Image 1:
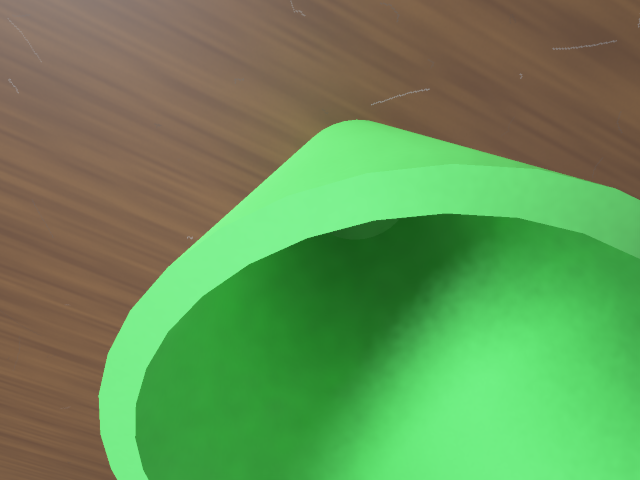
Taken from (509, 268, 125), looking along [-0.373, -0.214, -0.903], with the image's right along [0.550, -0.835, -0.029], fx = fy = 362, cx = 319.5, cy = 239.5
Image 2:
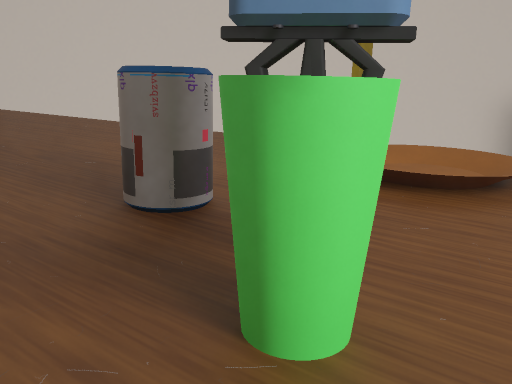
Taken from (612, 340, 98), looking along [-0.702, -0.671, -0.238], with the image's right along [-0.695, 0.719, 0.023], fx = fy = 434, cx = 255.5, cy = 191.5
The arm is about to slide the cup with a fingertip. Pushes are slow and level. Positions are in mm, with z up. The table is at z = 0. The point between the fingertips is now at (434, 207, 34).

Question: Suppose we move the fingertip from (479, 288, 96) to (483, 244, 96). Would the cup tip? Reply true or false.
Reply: true

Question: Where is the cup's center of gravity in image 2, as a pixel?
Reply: (300, 214)
